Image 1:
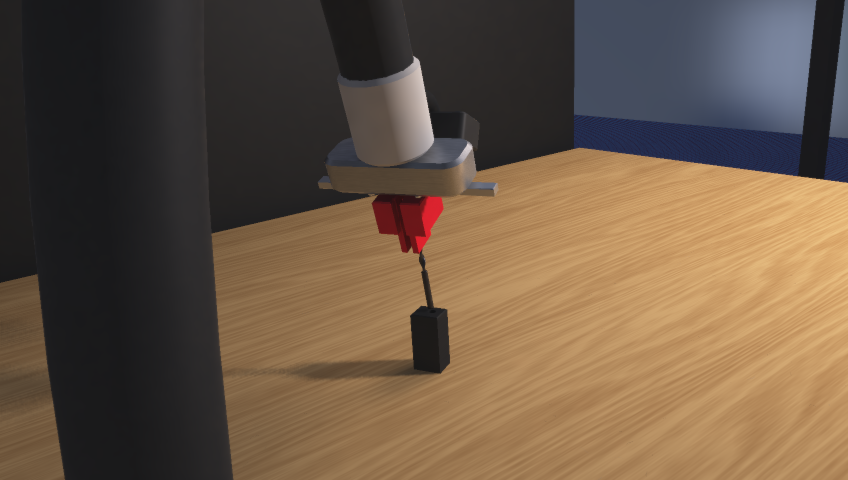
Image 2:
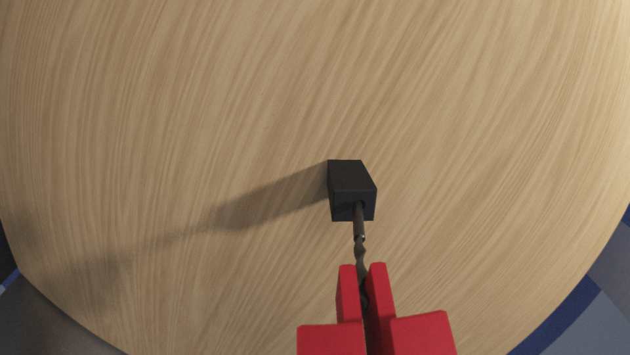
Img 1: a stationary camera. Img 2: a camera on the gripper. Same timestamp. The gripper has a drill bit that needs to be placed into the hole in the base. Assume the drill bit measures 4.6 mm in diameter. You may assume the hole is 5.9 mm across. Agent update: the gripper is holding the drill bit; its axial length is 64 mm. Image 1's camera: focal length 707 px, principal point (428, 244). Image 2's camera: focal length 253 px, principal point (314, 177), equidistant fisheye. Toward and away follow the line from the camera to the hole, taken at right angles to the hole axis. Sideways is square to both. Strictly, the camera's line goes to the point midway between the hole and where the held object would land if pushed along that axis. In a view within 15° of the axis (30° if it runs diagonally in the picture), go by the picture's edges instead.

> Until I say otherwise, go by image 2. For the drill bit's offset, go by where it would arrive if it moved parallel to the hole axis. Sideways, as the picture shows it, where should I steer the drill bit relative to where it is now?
Further right
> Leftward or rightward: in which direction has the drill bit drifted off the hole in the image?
Leftward
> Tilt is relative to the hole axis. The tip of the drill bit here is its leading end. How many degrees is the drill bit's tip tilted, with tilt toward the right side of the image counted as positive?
7°
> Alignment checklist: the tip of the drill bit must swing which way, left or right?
left
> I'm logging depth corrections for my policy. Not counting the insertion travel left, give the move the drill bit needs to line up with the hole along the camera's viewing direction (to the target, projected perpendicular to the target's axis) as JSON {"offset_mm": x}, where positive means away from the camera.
{"offset_mm": 2.2}
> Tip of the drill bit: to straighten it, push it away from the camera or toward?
Toward
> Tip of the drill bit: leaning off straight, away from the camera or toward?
Away
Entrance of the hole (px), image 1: (431, 311)
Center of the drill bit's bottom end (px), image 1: (430, 308)
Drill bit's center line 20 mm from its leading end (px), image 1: (426, 282)
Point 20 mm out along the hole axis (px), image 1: (430, 285)
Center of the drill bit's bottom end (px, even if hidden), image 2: (357, 204)
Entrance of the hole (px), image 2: (359, 205)
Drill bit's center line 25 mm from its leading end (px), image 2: (359, 234)
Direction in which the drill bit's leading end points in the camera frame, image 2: [0.11, -0.38, 0.92]
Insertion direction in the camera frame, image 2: [-0.02, -0.39, 0.92]
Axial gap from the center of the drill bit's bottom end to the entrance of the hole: 1.8 mm
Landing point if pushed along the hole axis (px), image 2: (356, 202)
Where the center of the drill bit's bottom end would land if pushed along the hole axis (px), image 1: (431, 310)
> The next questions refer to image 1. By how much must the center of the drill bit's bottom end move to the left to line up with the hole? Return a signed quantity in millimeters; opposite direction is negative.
-0.6
